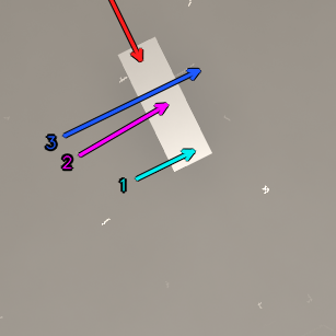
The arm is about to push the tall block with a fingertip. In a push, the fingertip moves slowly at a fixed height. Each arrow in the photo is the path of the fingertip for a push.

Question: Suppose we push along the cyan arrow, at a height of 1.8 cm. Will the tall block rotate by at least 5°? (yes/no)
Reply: yes
